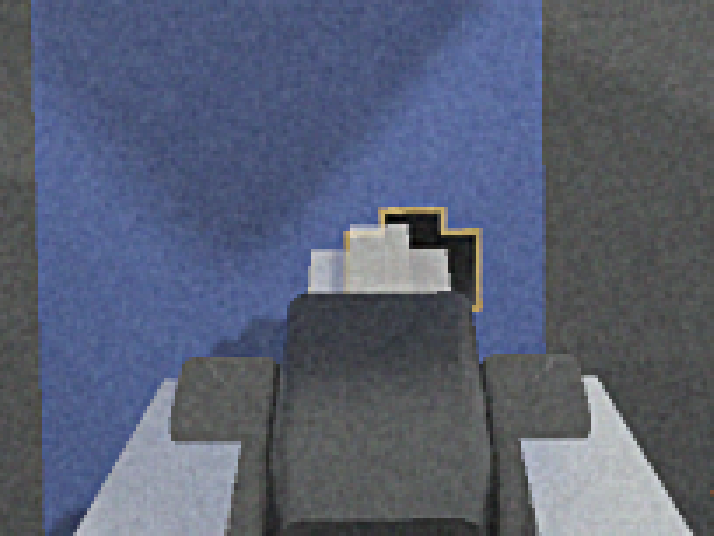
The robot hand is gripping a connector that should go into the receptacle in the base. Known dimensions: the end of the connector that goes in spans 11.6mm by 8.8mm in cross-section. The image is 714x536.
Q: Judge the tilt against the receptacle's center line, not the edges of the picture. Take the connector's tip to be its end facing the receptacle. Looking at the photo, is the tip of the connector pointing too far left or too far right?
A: It's pointing too far right.

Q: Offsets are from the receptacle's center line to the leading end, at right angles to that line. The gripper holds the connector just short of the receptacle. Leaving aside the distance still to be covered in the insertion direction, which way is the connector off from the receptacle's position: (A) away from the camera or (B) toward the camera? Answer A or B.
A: B

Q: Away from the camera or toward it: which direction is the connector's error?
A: Toward the camera.

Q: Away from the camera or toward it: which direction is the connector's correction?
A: Away from the camera.

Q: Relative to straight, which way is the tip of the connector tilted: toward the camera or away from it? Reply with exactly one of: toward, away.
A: toward

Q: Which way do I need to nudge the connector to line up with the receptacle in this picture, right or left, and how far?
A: Right, 3.1 mm

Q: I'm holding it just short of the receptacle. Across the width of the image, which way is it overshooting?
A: To the left.

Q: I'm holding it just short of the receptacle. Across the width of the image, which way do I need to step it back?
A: To the right.
